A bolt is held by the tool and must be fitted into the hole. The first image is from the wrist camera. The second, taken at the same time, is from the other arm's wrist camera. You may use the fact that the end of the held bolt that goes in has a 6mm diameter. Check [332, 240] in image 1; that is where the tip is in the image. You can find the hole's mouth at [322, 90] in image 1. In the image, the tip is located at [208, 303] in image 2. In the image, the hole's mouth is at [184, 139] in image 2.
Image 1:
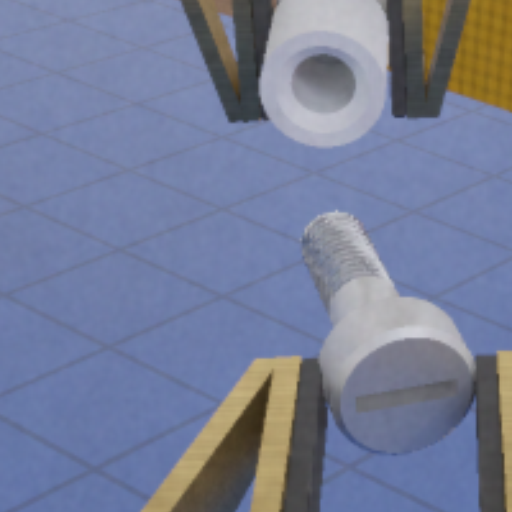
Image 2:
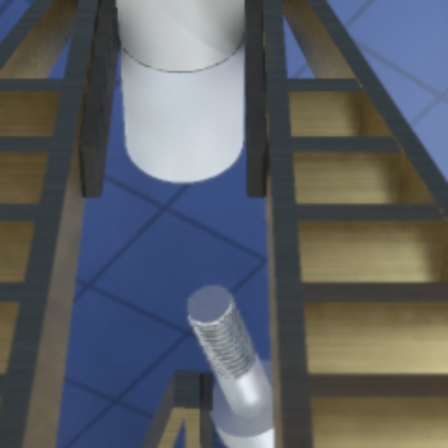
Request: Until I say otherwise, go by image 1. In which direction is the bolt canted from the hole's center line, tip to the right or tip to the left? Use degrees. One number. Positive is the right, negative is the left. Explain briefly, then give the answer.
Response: Tip at [332, 240]
20 mm back along its center line: [390, 360]
If it were straight, that would be at [320, 365]
The difference has a component of 68.8 px to the right
At about 13.06 px/mm, that's 68.8 / 13.06 = 5.3 mm
Its rear end leans asin(5.3 / 20) = 15° that way, so its tip points to the left
Answer: -15
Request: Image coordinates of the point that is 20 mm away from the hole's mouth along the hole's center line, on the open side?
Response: [311, 179]
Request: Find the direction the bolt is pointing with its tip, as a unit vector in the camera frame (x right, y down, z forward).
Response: [-0.29, -0.50, 0.81]
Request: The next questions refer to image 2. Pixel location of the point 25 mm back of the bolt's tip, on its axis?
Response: [260, 419]
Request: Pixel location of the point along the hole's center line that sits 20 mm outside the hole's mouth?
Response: [188, 262]
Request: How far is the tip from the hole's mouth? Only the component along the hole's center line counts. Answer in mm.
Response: 29.2 mm
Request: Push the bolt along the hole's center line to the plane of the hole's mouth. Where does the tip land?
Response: [206, 130]
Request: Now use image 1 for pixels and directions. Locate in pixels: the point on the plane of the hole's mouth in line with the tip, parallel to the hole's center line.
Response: [347, 101]
